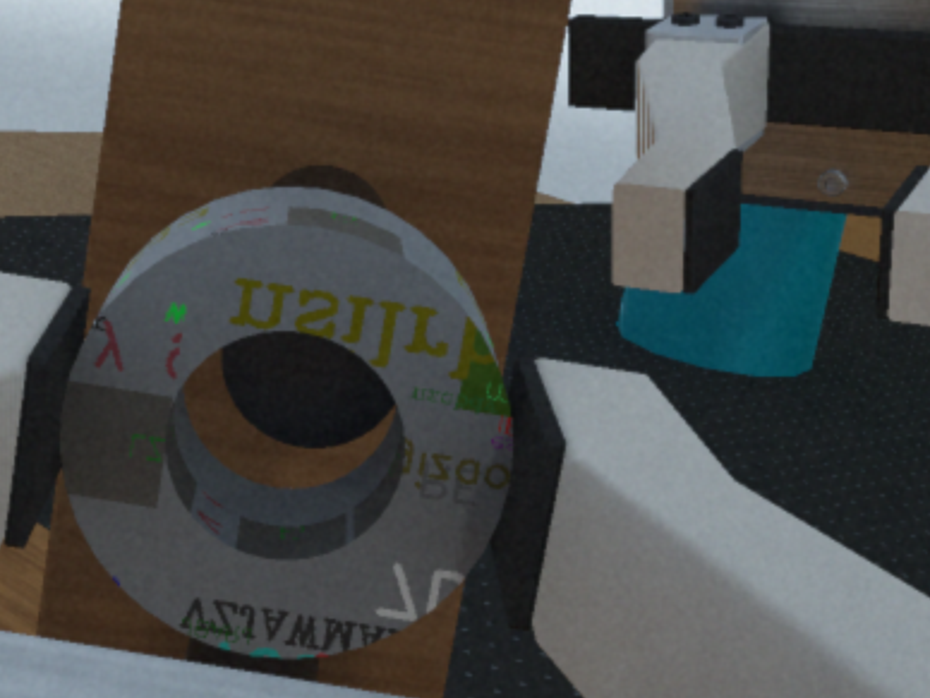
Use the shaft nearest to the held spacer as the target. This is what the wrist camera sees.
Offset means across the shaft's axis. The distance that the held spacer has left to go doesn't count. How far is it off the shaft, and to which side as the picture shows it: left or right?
1.9 mm to the left

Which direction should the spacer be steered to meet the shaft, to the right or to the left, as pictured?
It should be steered to the right.

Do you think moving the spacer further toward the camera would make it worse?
No
